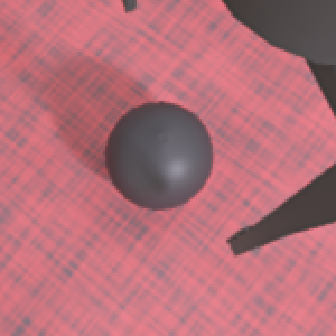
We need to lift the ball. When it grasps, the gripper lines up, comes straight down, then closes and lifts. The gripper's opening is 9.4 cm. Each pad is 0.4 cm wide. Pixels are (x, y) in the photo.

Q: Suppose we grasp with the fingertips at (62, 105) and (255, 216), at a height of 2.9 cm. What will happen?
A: It's held firmly, and lifts cleanly.
